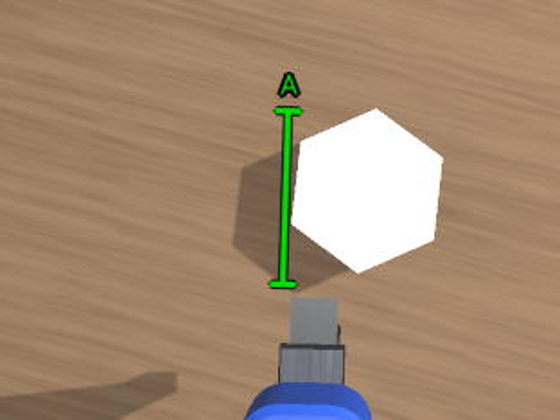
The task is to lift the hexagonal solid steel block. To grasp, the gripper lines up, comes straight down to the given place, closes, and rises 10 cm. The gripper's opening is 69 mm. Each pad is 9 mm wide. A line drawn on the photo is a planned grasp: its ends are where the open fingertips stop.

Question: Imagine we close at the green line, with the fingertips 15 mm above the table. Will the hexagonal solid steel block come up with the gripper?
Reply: No
